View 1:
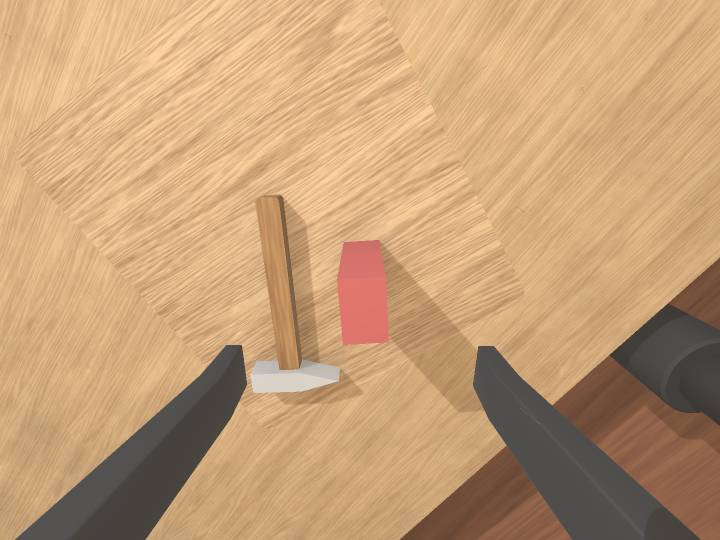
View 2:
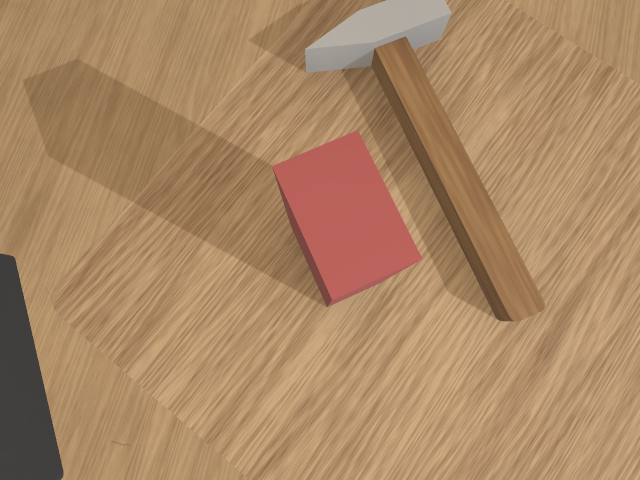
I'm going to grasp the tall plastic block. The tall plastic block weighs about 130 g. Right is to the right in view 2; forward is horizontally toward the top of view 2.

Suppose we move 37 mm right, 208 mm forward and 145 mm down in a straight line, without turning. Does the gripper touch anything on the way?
No.
